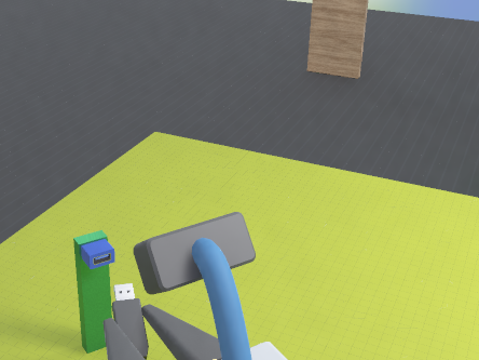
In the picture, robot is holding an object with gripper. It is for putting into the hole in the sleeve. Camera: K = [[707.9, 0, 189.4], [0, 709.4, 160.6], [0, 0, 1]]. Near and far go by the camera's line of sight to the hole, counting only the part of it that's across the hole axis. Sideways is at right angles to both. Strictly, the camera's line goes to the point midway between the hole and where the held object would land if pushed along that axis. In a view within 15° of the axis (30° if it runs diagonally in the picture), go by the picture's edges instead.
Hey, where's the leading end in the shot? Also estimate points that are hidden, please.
(122, 285)

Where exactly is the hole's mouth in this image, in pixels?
(102, 259)

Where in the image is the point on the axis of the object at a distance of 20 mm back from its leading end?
(127, 313)

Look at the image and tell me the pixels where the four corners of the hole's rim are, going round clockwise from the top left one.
(93, 258), (110, 253), (110, 259), (94, 264)

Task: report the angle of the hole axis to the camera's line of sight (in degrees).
39

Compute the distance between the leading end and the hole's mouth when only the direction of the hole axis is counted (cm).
2.8

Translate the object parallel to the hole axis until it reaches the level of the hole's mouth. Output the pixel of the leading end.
(105, 265)

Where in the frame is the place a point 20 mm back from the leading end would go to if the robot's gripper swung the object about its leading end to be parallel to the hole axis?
(136, 302)

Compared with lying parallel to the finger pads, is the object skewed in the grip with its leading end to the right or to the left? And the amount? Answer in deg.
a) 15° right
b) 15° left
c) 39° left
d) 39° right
a

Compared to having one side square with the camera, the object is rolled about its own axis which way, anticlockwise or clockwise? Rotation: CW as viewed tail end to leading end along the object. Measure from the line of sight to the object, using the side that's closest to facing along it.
clockwise

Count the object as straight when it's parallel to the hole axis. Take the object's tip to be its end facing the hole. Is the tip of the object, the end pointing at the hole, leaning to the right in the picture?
Yes

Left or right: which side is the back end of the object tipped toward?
Left

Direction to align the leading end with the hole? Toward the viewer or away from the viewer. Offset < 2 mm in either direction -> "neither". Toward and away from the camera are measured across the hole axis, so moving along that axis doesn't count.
toward

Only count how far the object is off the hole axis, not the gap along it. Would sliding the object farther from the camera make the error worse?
Yes

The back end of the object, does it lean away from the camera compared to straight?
Yes

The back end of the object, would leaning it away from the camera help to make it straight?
No
